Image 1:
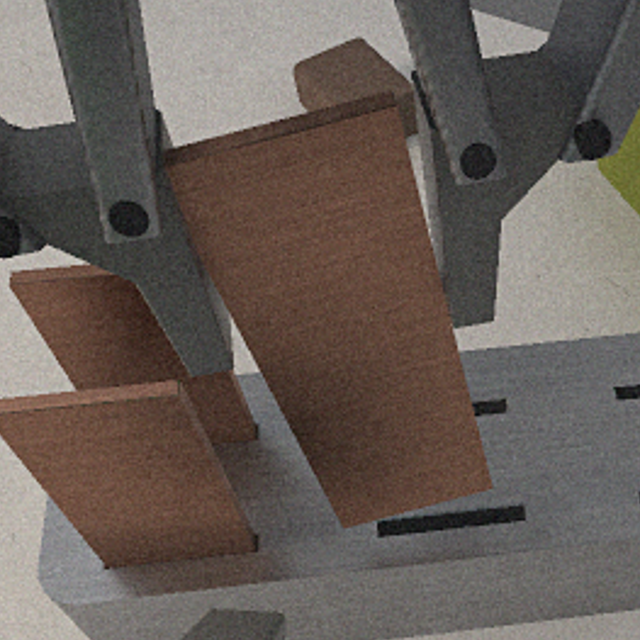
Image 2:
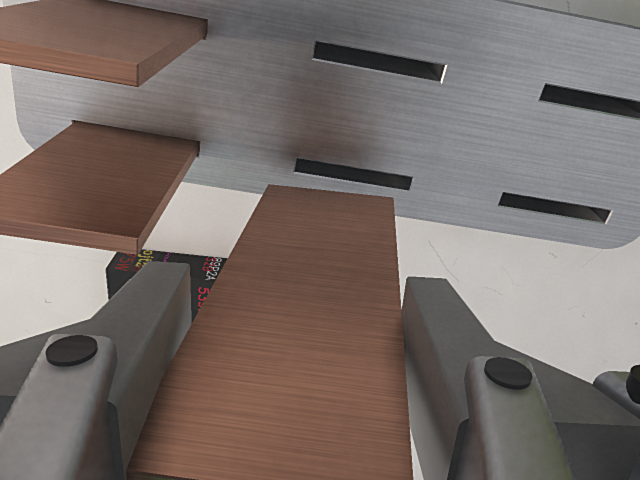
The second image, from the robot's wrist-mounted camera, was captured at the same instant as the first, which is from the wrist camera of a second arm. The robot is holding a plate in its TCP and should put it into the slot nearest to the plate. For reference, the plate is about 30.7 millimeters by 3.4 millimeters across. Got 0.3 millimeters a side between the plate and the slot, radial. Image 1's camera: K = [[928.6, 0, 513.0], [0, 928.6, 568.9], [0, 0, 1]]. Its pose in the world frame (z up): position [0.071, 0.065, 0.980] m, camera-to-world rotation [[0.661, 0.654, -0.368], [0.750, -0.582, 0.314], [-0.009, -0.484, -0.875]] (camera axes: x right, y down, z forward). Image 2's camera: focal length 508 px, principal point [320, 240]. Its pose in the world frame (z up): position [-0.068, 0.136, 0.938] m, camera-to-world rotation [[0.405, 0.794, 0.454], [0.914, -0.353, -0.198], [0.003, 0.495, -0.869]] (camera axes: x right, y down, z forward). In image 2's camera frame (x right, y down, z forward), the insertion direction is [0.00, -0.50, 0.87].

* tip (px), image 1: [417, 502]
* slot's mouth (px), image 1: [451, 520]
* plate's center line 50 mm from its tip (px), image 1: [347, 321]
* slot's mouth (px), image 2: [353, 175]
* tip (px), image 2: [330, 196]
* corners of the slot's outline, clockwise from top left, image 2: [296, 158], [413, 177], [409, 191], [294, 172]
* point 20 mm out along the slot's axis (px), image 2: [359, 208]
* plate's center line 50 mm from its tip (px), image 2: [303, 314]
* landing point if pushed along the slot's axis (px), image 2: [329, 178]
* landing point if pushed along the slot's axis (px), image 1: [422, 532]

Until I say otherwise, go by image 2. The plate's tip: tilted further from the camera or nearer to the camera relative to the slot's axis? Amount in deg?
further, 3.6°

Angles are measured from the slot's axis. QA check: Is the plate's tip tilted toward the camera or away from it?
The tip is tilted 3.6° away from the camera.

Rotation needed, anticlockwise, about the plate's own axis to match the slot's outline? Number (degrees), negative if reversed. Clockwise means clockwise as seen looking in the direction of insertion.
-6.0

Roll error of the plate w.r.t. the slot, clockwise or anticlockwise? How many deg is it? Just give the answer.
anticlockwise, 6.0°

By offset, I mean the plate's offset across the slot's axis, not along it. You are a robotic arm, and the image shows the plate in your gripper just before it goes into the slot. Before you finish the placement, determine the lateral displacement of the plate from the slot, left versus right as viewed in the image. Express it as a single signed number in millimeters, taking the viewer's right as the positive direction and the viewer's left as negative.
-7 mm

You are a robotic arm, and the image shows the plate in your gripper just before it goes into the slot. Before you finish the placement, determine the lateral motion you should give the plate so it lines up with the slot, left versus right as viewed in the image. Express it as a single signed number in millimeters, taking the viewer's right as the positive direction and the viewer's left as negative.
+7 mm

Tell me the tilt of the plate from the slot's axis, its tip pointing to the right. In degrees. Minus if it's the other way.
5.7

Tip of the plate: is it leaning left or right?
Right.

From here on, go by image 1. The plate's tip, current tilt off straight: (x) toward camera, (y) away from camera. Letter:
x

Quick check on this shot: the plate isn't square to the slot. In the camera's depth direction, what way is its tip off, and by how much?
Toward the camera, 2.1°
